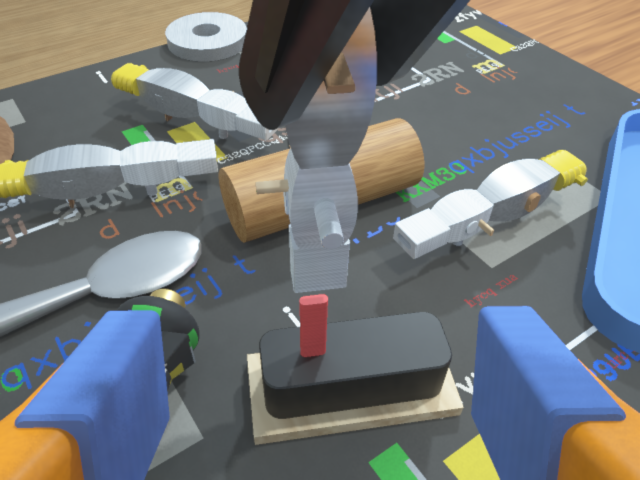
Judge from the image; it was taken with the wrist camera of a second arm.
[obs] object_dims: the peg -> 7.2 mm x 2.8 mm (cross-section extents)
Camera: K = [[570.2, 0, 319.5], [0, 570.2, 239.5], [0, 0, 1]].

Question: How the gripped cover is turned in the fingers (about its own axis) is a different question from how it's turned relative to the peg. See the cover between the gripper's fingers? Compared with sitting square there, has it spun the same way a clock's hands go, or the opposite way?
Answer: It has spun the same way as a clock's hands, by 28°.
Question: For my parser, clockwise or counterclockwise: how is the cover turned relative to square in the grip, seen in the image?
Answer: clockwise
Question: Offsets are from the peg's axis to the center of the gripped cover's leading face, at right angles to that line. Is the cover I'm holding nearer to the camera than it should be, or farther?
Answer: It's nearer than it should be.
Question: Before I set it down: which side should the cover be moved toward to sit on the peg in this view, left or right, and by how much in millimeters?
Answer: Left, 1.0 millimeters
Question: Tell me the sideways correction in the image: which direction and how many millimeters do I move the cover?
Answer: Left, 1.0 mm
